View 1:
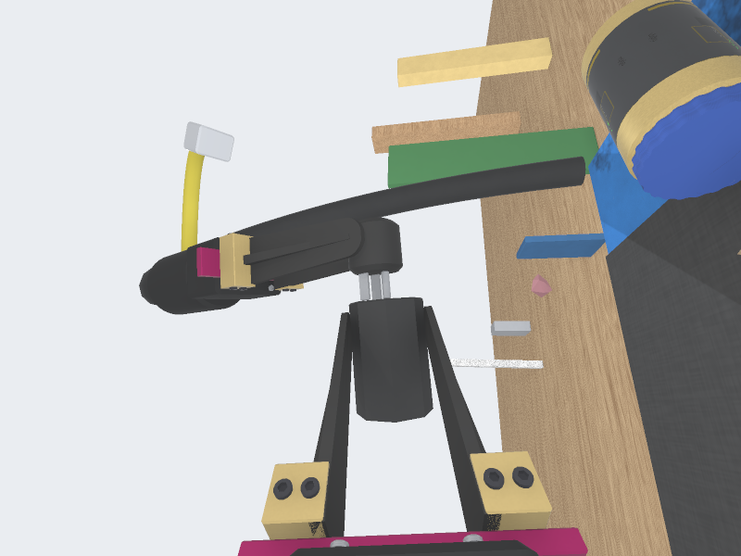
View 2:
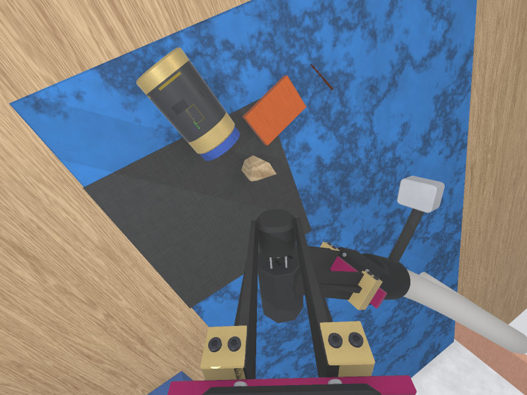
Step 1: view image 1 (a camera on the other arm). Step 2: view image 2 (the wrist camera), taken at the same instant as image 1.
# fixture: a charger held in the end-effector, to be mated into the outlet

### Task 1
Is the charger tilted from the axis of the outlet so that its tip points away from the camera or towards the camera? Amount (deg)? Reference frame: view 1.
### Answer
0°

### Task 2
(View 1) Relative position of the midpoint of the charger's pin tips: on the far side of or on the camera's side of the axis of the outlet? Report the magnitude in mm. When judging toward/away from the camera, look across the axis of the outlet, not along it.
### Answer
6 mm to the far side

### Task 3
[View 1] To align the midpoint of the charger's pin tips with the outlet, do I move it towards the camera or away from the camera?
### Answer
Towards

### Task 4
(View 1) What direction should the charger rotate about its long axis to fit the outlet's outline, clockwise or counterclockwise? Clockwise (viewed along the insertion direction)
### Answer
Counterclockwise
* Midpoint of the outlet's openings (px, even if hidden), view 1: (387, 300)
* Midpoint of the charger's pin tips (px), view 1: (378, 299)
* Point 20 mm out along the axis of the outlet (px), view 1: (384, 265)
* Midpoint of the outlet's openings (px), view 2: (280, 256)
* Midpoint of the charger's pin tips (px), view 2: (278, 261)
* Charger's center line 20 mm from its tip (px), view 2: (277, 243)
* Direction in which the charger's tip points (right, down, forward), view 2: [0.09, 0.86, 0.50]
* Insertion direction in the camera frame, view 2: [0.09, 0.86, 0.50]
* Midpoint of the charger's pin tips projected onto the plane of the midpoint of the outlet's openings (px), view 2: (278, 262)
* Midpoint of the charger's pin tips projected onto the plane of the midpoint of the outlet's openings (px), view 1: (378, 301)
